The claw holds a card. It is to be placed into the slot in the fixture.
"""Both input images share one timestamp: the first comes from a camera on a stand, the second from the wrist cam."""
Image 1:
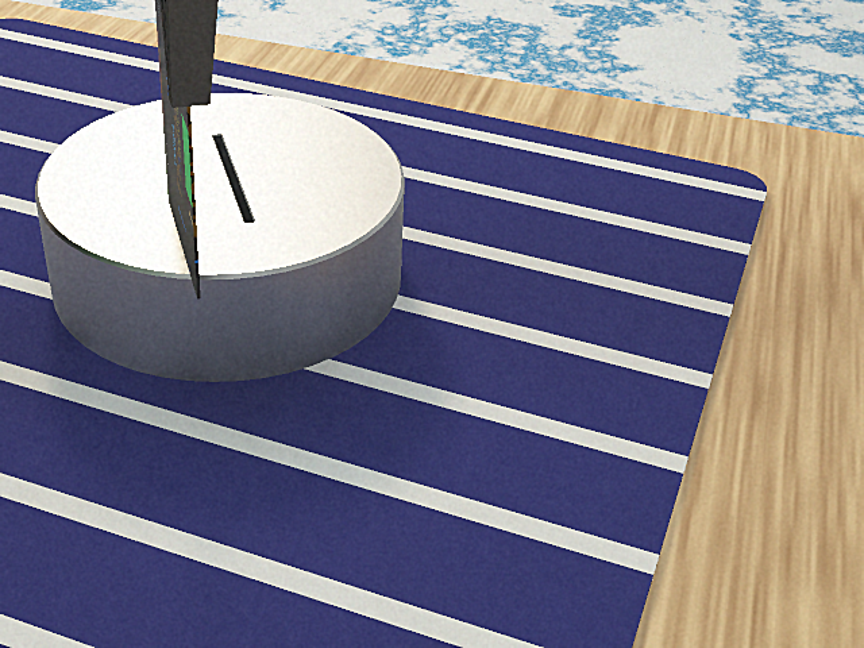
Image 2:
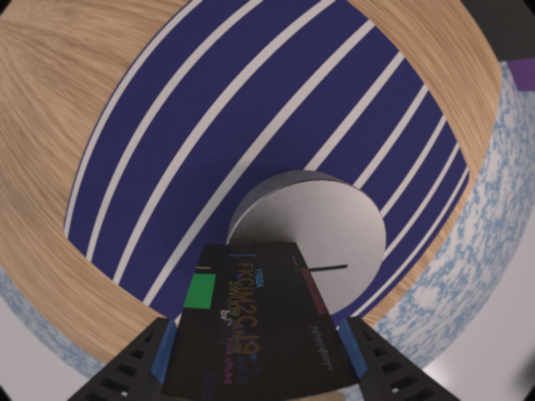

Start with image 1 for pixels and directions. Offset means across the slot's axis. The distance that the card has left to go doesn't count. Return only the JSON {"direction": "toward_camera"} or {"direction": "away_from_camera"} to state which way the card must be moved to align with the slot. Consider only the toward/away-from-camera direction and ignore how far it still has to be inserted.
{"direction": "away_from_camera"}
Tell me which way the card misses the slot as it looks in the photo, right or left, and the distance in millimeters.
Left, 15.9 millimeters
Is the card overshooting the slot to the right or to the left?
left
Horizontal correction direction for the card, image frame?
right
